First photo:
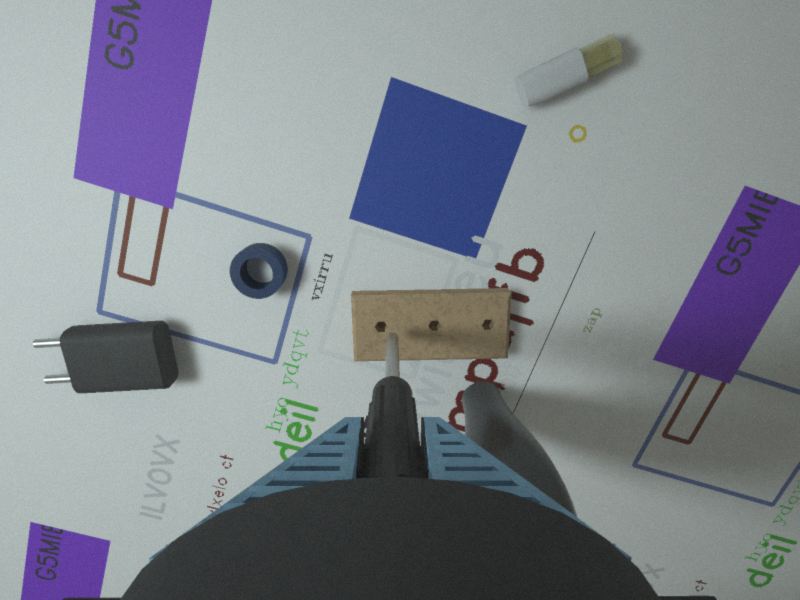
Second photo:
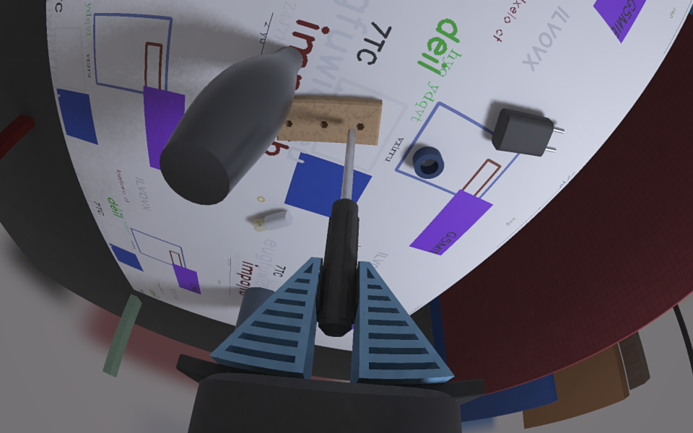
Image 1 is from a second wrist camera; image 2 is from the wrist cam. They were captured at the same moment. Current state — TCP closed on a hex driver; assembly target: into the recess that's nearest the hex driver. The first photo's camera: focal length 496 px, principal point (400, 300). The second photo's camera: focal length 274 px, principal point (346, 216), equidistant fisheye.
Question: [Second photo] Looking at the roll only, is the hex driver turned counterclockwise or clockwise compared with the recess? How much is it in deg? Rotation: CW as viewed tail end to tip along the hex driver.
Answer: 1° clockwise
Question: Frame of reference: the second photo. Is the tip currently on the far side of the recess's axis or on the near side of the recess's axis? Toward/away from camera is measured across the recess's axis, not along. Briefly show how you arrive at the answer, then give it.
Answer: The second photo: tip at (352, 130), recess at (360, 126)
The first photo: tip at (392, 337), recess at (381, 327)
Let g be the gap along the axis, d the offset away from the second photo's camera, and s the offset to the right in the second photo
s ≈ -5.2 mm
In the second photo it looks 2.9 mm out along the axis: 0.47 g + 0.88 d + 0.03 s = 2.9
In the first photo it looks 4.3 mm out along the axis: 0.36 g - 0.93 d + 0.09 s = 4.3
Solving: g = 9.3 mm, d = -1.5 mm
Final answer: Near side
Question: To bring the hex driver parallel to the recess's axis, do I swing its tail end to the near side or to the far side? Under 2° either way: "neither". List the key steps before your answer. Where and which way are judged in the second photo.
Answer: If it were straight, the hex driver would be seen about 29° from end-on
It's seen about 35° from end-on
Its tail end leans 35 - 29 = 6° to the far side, so its tip points to the near side
Final answer: Near side
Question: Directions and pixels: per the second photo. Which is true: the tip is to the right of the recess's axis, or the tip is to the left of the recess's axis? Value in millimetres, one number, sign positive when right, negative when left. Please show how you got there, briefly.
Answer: Tip at (352, 130), recess at (360, 126)
Gap along the axis ≈ 9.3 mm
Pushed straight in, it lands at (352, 124)
Its miss has a component of 7.5 px left
Scale that way ≈ 1.44 px/mm
Offset = 7.5 / 1.44 = 5.2 mm
Final answer: -5.2
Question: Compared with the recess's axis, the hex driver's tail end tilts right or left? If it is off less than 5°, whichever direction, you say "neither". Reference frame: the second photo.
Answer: neither
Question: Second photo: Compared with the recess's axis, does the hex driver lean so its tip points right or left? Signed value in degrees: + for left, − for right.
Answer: 0
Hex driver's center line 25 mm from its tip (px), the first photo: (392, 354)
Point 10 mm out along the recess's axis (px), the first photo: (380, 335)
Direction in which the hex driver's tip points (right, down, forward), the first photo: [-0.01, -0.21, 0.98]
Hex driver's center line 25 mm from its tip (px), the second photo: (349, 154)
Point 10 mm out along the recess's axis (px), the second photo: (359, 133)
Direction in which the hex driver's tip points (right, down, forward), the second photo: [0.06, -0.79, 0.61]
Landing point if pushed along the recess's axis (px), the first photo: (392, 329)
